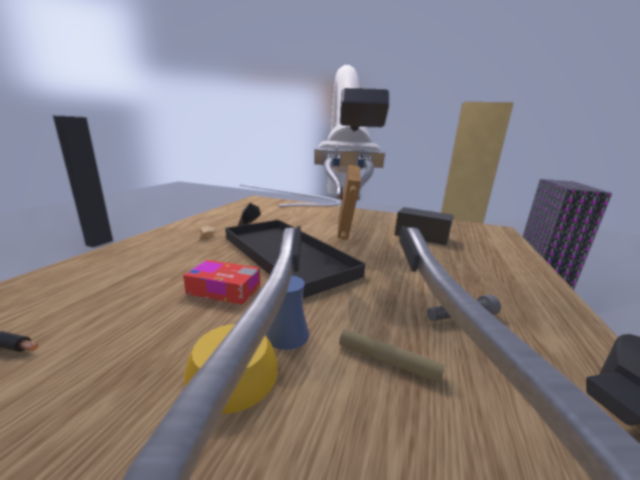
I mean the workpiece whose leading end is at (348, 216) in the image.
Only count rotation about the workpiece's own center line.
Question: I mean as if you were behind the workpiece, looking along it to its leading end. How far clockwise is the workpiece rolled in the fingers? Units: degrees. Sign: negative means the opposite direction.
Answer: -6
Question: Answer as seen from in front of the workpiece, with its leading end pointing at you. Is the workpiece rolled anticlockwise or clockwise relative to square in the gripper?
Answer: Clockwise
